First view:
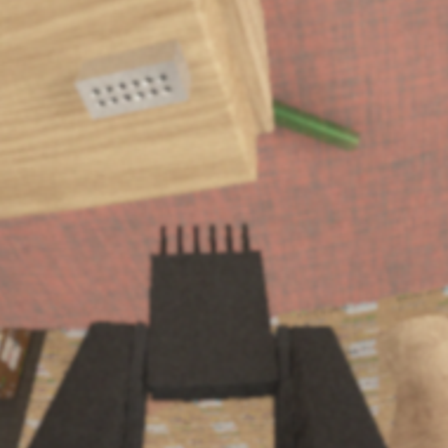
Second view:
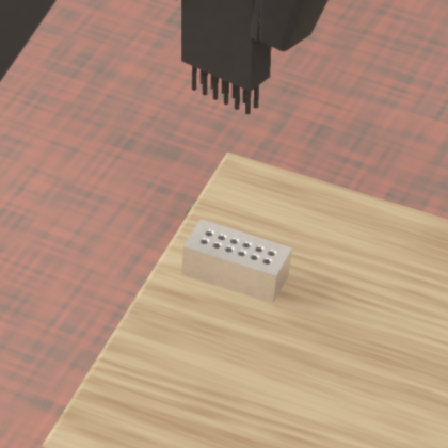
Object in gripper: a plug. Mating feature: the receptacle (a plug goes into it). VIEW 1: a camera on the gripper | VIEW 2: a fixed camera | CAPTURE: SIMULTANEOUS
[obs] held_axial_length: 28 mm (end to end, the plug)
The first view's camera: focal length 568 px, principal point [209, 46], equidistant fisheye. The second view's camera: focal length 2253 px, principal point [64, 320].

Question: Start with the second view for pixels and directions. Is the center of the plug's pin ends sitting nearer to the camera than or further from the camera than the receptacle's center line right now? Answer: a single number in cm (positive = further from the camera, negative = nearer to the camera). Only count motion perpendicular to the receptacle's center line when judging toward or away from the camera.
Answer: 1.71
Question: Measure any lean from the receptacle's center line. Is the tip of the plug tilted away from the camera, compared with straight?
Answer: No
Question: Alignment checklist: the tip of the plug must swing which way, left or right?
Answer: left
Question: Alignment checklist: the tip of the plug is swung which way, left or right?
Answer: right
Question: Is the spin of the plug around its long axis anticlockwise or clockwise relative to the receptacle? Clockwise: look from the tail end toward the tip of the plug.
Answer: clockwise
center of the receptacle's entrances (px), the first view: [131, 91]
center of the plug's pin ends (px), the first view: [203, 231]
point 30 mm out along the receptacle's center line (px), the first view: [99, 217]
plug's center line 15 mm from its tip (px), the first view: [208, 311]
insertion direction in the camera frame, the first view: [0.04, -0.51, 0.86]
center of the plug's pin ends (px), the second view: [224, 97]
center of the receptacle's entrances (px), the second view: [237, 247]
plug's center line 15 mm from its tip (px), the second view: [226, 30]
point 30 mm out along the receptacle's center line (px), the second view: [250, 124]
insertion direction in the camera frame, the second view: [-0.02, 0.71, 0.70]
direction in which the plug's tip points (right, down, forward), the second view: [0.03, 0.76, 0.65]
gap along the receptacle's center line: 2.19 cm
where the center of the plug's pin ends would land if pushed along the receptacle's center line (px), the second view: [216, 185]
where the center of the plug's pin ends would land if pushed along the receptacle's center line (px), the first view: [209, 142]
